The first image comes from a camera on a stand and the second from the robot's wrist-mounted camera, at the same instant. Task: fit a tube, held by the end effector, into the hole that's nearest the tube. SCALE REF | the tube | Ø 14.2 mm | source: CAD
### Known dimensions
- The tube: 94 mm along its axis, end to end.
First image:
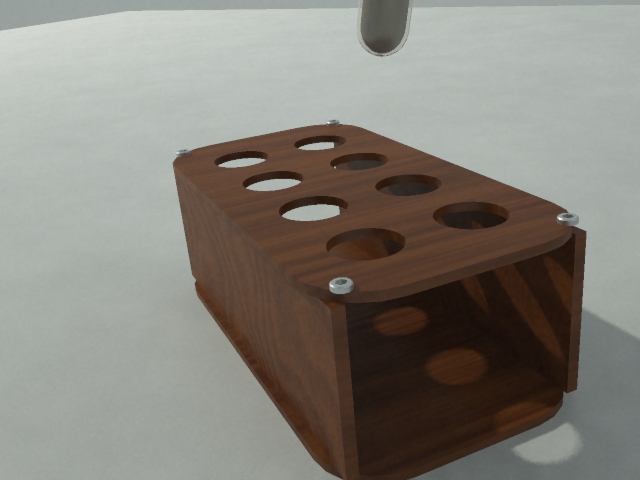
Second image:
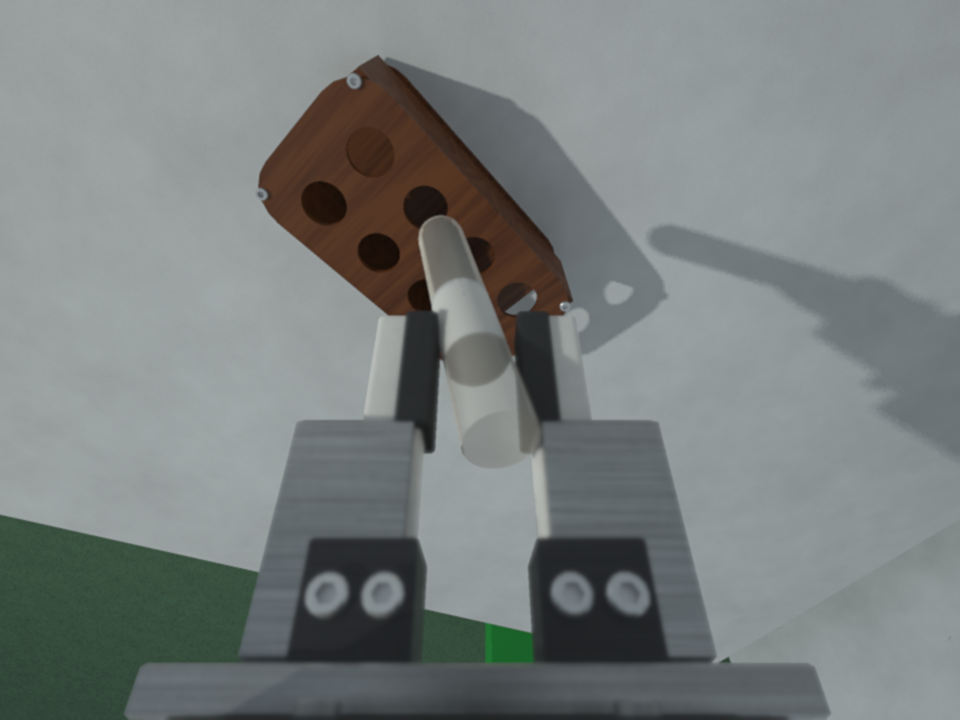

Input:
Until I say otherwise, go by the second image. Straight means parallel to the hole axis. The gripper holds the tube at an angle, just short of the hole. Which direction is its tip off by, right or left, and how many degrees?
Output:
Left, 10 degrees
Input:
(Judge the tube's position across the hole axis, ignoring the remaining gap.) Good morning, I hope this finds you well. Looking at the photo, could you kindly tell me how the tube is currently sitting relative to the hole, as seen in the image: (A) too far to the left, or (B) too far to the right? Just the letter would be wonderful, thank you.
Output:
B
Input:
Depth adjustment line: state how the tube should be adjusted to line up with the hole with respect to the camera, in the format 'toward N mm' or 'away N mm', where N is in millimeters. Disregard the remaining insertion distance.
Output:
away 4.5 mm
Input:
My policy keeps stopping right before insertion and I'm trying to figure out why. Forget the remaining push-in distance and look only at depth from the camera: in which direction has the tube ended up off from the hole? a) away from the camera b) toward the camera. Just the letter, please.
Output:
b
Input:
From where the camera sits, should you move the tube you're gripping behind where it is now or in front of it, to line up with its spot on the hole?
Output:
Behind
